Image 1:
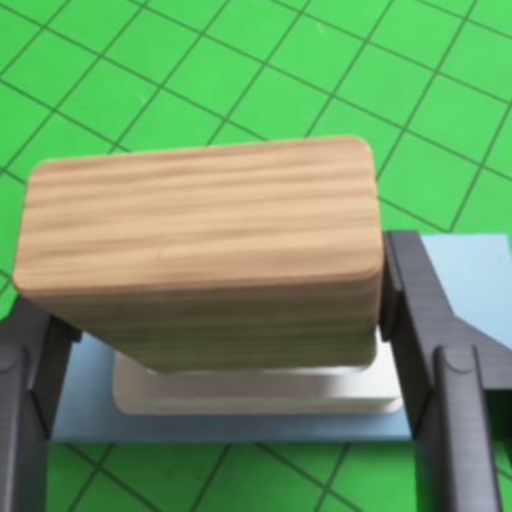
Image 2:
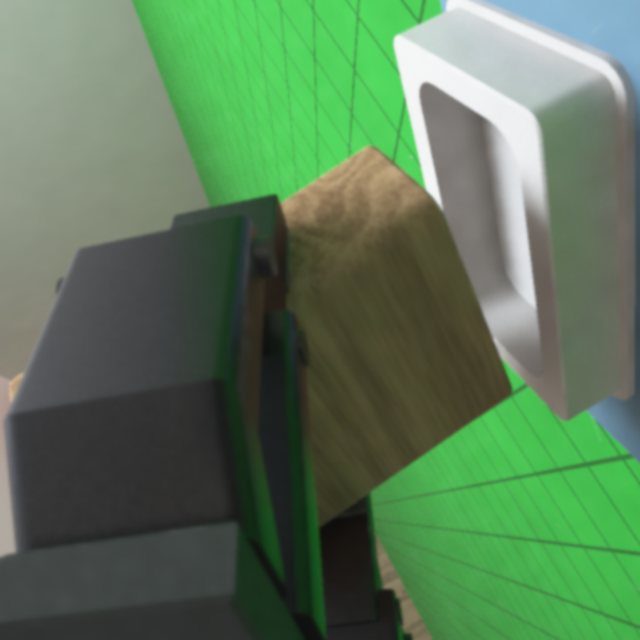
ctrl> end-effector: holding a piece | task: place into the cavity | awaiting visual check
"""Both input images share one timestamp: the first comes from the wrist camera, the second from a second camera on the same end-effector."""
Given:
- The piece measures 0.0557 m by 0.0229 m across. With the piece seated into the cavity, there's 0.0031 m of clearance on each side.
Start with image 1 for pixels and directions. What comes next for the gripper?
Tilt the piece's tail end 7.6 deg to the right, pivoting on its leading end. Move the piece 4 mm toward the top of the picture. Then guide it straight in.
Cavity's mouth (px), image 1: (256, 316)
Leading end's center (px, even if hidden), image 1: (256, 321)
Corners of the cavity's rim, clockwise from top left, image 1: (143, 264), (368, 261), (380, 373), (135, 375)
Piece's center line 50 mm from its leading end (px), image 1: (217, 258)
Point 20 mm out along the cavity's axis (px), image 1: (255, 295)
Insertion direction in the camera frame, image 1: [0.04, 0.48, 0.87]
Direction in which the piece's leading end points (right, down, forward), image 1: [0.17, 0.48, 0.86]
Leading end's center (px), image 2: (447, 275)
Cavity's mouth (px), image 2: (483, 239)
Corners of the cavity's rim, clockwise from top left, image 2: (412, 71), (515, 136), (546, 390), (462, 305)
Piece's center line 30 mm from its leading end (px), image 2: (310, 368)
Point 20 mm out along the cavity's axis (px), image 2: (391, 289)
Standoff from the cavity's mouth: 10 mm
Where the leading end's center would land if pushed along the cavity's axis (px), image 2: (495, 249)
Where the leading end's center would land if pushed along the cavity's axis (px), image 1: (256, 330)
